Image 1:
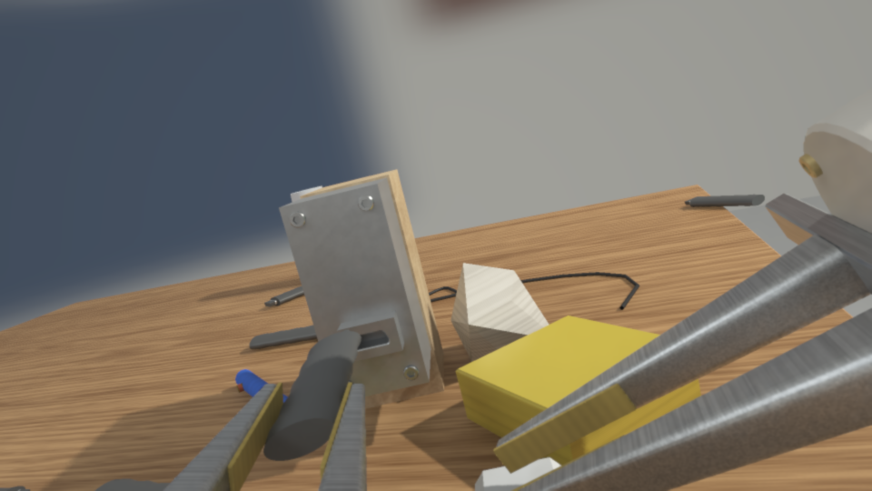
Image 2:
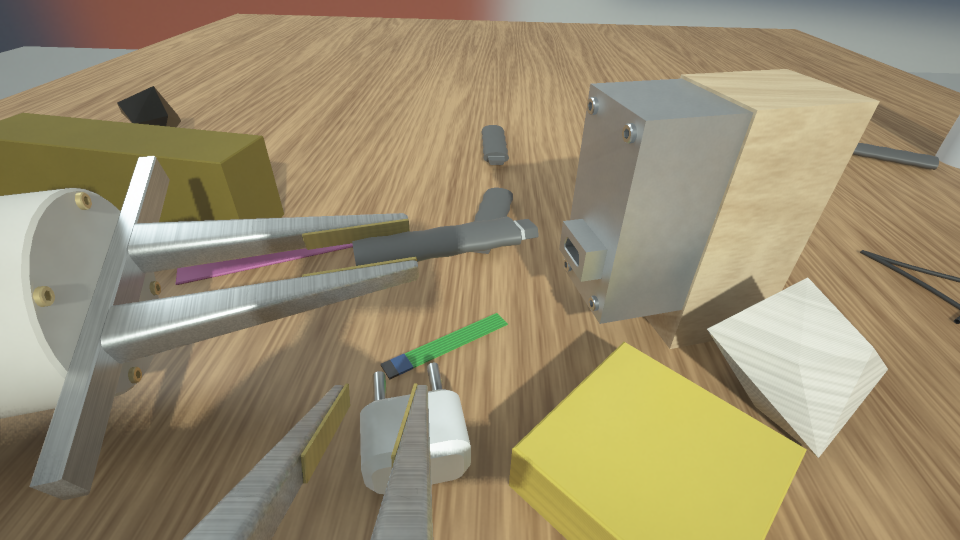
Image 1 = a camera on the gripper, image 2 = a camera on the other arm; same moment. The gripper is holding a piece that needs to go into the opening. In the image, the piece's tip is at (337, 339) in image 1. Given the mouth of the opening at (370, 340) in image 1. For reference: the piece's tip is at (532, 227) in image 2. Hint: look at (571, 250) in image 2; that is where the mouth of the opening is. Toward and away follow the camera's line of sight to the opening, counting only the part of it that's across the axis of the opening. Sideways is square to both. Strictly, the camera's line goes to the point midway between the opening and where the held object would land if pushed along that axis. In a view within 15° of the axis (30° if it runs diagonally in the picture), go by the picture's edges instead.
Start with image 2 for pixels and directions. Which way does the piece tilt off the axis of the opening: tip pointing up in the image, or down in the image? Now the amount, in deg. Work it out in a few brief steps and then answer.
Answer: Tip at (532, 227)
50 mm back along its center line: (391, 249)
If it were straight, that would be at (390, 244)
The difference has a component of 5.7 px down in the image
At about 3.03 px/mm, that's 5.7 / 3.03 = 1.9 mm
Its rear end leans asin(1.9 / 50) = 2° that way, so its tip points up in the image
Answer: up, 2°

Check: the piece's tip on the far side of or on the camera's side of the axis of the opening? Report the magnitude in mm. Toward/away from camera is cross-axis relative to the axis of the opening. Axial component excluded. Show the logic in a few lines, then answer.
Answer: Image 2: tip at (532, 227), opening at (571, 250)
Image 1: tip at (337, 339), opening at (370, 340)
Let g be the gap along the axis, d the offset away from image 2's camera, and s the offset downward in image 2
s ≈ -10.1 mm
In image 2 it looks 12.4 mm out along the axis: 0.92 g + 0.39 d + 0.01 s = 12.4
In image 1 it looks 2.9 mm out along the axis: 0.37 g + 0.87 d + 0.33 s = 2.9
Solving: g = 12.9 mm, d = 1.7 mm
Answer: far side, 1.7 mm

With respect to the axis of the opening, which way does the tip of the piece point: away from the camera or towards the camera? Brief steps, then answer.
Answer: If it were straight, the piece would be seen about 71° from end-on
It's seen about 70° from end-on
Its rear end leans 71 - 70 = 1° towards the camera, so its tip points away from the camera
Answer: away

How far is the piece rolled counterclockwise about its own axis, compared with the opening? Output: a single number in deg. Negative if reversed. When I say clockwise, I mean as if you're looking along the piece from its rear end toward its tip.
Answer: +11

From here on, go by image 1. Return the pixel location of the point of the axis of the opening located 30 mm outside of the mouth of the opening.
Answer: (357, 376)

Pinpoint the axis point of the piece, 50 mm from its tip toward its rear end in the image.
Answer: (309, 413)

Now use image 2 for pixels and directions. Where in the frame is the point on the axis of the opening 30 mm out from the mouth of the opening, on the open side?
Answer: (490, 261)

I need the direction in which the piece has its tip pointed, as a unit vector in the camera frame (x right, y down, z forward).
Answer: [0.96, -0.17, 0.24]

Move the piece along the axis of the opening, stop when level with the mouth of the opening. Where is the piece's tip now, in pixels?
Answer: (566, 223)

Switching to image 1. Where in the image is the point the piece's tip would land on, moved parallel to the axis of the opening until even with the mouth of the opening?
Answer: (344, 326)
